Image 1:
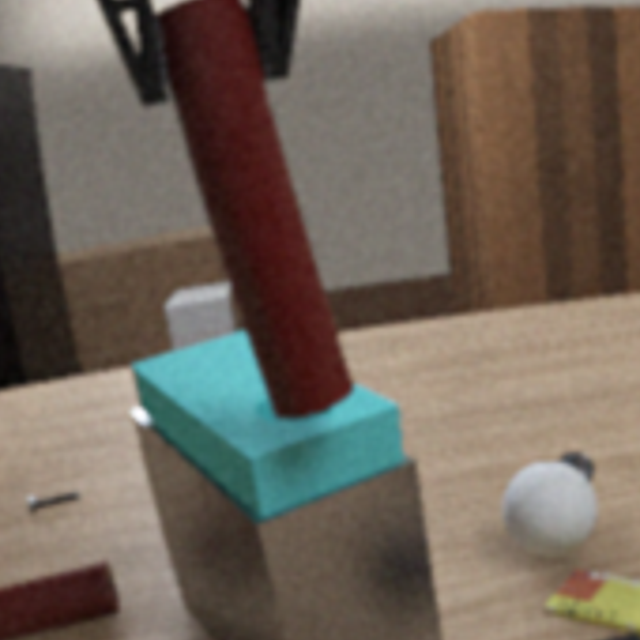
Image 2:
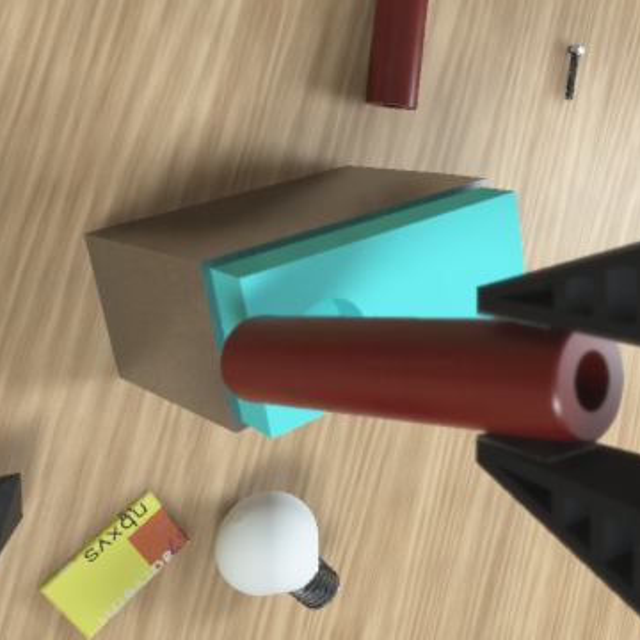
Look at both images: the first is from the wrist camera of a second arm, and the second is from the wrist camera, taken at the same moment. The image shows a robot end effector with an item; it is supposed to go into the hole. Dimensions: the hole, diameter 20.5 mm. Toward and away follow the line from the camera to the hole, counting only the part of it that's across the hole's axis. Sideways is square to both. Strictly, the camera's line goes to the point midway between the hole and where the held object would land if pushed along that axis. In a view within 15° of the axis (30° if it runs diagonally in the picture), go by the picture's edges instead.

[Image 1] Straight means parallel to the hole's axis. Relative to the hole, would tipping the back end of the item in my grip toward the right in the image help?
Yes
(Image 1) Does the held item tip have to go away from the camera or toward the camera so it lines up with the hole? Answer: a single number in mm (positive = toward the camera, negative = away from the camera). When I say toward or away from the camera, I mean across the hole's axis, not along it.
-22.0
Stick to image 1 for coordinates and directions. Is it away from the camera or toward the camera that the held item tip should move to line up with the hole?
Away
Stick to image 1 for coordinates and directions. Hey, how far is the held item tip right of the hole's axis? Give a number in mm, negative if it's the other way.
3.8
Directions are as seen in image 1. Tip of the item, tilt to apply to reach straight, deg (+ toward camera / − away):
-4°
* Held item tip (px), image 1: (314, 400)
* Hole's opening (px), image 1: (297, 404)
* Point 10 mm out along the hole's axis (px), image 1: (292, 364)
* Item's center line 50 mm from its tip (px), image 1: (240, 168)
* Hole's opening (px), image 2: (330, 341)
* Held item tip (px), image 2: (260, 358)
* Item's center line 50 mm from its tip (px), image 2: (429, 370)
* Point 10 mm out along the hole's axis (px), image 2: (354, 350)
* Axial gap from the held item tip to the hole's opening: 9.3 mm
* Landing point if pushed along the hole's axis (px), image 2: (239, 348)
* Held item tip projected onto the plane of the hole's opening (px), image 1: (319, 440)
